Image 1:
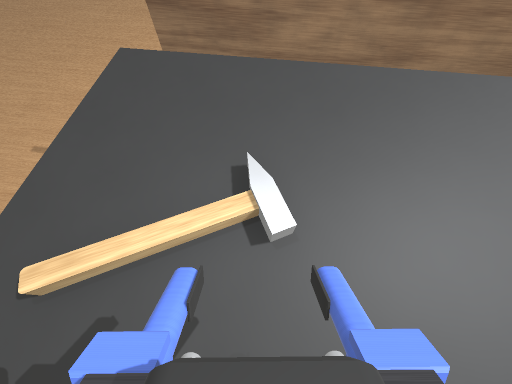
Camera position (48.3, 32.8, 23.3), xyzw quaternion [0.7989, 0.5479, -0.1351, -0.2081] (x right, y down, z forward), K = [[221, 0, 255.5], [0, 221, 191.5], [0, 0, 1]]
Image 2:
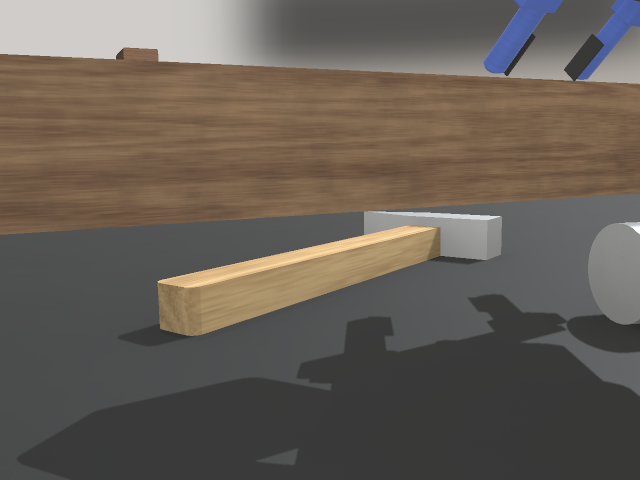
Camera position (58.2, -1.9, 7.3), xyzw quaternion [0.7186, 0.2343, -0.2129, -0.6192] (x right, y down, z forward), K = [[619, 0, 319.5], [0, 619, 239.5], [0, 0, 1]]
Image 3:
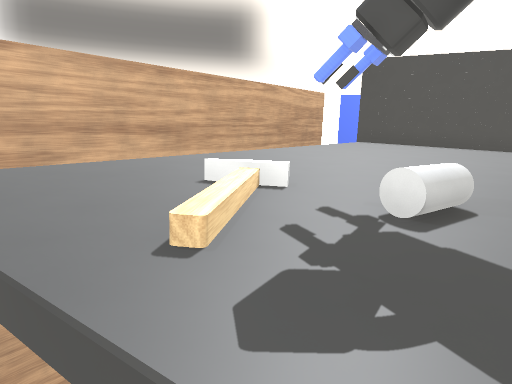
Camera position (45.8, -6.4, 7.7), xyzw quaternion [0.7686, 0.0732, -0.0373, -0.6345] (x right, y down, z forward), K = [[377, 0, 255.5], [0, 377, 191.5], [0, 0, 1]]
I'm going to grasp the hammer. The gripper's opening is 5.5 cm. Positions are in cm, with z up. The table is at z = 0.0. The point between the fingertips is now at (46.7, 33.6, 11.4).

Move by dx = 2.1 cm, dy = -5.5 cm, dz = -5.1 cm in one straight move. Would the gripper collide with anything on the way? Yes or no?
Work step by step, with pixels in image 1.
Path of the gripper's tip: (257, 273) to (186, 353)
Height above the table: 11.4 cm to 6.3 cm
Nothing is in the way.
Answer: No

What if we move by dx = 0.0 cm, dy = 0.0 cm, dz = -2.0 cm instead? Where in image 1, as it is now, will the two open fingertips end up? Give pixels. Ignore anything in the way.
(210, 279) and (303, 278)

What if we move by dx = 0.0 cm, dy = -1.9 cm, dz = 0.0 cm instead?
(167, 288) and (278, 287)

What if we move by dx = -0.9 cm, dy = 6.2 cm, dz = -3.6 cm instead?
(293, 236) and (369, 236)

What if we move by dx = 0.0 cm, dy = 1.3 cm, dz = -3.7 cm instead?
(233, 274) and (315, 274)

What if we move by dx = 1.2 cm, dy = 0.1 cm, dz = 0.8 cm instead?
(209, 295) and (329, 294)

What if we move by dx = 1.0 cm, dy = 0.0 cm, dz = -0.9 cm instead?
(211, 295) and (316, 294)

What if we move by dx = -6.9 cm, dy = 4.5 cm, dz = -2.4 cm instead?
(243, 169) and (313, 169)

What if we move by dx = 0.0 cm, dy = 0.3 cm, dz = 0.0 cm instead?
(208, 271) and (315, 271)
